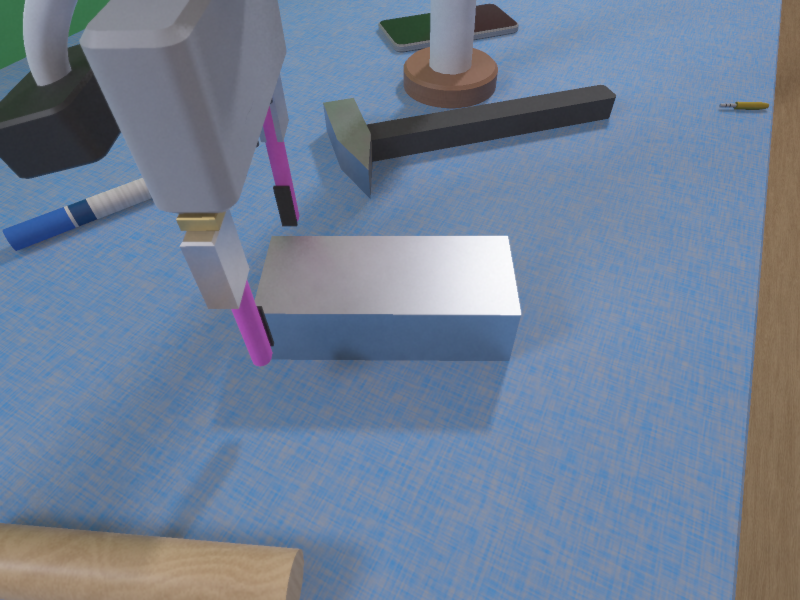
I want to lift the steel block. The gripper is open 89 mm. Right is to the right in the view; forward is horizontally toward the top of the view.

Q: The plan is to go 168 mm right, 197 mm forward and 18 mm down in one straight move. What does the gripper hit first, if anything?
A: The steel block
